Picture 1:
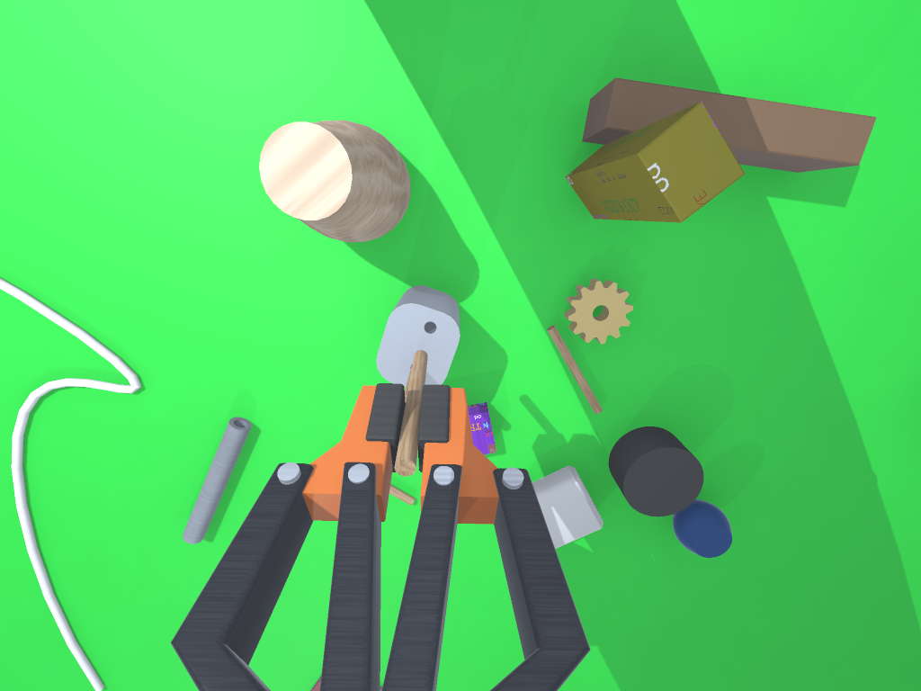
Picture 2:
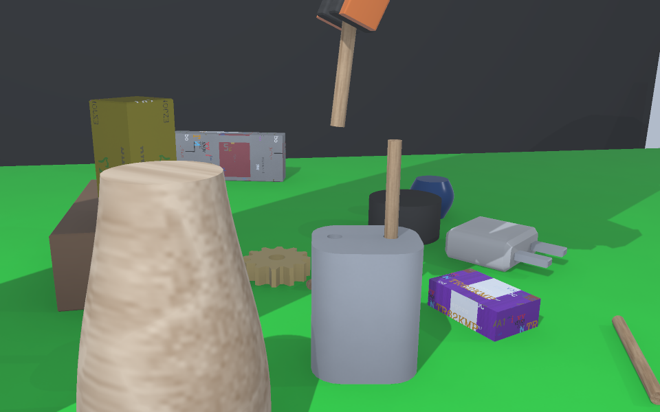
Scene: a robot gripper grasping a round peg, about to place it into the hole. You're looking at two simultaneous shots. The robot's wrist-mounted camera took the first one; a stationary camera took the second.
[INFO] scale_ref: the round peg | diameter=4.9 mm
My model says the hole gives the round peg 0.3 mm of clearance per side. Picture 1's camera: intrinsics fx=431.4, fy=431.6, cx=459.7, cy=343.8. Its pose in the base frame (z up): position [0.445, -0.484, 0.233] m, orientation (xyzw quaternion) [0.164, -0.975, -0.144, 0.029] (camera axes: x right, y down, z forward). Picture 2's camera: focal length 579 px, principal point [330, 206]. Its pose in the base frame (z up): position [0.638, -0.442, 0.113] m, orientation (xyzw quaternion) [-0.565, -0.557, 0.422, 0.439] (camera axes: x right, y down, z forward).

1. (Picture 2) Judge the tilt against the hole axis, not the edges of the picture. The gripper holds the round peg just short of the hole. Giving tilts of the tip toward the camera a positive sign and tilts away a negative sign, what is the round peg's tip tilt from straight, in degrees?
+3°
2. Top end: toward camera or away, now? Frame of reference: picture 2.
away
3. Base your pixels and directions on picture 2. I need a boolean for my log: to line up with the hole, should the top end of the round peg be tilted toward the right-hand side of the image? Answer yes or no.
no
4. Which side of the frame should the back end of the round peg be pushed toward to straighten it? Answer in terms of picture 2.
Left
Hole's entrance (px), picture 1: [430, 327]
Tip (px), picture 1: [420, 356]
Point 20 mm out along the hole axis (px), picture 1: [427, 340]
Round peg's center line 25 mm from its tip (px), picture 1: [415, 391]
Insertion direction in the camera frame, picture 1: [-0.01, -0.29, 0.96]
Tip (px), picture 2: [337, 126]
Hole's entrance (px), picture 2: [334, 236]
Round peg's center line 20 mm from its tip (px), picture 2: [344, 66]
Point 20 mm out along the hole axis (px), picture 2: [335, 182]
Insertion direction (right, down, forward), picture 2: [-0.01, 0.97, 0.26]
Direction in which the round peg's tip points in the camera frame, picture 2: [-0.12, 0.97, 0.21]
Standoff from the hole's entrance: 0.0399 m
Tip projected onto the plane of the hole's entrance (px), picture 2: [335, 237]
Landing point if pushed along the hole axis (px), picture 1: [427, 327]
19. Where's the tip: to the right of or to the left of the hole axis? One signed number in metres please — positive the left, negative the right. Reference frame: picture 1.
0.0011
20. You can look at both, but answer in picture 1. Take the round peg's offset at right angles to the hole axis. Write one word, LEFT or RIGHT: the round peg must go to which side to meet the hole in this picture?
RIGHT
